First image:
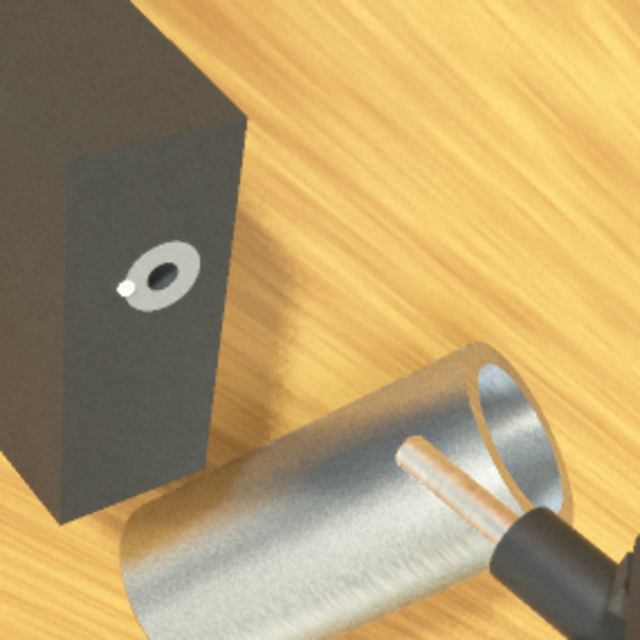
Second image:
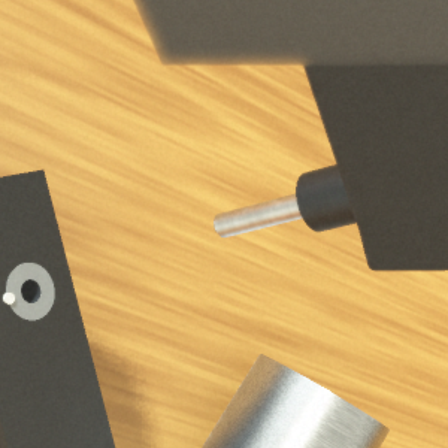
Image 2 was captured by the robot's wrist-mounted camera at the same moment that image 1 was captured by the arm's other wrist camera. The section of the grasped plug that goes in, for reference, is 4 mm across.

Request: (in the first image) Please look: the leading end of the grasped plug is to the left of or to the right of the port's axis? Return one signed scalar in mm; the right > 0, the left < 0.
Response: +7.2
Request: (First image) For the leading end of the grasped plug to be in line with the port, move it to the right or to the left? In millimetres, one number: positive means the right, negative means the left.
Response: -7.2
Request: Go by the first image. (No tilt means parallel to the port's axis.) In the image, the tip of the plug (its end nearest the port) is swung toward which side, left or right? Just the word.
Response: left
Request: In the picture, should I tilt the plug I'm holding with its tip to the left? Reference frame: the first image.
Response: No
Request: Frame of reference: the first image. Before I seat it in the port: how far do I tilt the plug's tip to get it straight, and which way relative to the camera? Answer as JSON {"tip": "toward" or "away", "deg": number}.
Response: {"tip": "toward", "deg": 2}
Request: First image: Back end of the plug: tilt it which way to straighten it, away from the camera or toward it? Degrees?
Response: Away from the camera, 2°
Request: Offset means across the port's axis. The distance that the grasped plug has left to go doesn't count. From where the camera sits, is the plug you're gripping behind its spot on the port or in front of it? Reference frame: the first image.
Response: In front
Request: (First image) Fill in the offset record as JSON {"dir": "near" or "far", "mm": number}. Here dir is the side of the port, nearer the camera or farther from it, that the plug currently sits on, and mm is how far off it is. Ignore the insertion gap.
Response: {"dir": "near", "mm": 3.3}
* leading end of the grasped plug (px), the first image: [405, 447]
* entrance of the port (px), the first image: [162, 276]
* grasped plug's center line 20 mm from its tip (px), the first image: [534, 553]
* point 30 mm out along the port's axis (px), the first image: [308, 437]
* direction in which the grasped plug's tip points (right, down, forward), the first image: [-0.73, -0.58, 0.36]
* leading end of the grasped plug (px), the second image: [218, 226]
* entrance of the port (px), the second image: [30, 291]
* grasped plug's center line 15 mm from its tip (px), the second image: [296, 206]
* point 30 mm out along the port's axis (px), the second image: [159, 278]
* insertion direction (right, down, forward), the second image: [-0.90, 0.07, 0.44]
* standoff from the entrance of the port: 41.1 mm
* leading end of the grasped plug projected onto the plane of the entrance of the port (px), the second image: [38, 249]
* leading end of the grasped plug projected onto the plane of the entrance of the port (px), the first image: [195, 223]
